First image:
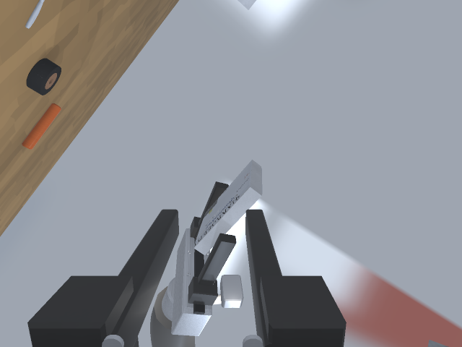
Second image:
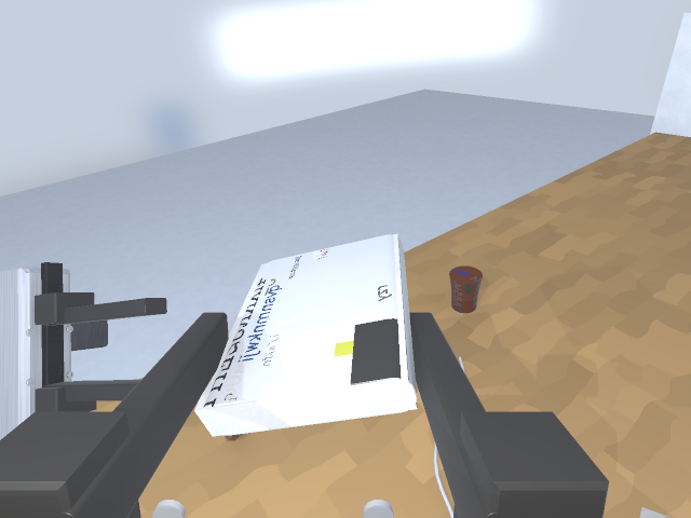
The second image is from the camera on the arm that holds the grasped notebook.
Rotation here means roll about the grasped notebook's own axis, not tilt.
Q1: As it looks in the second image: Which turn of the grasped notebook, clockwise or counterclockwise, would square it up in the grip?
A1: clockwise

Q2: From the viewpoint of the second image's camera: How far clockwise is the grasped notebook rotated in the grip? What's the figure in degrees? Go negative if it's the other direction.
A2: -16.8

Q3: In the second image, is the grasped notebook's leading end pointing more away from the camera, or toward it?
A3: away
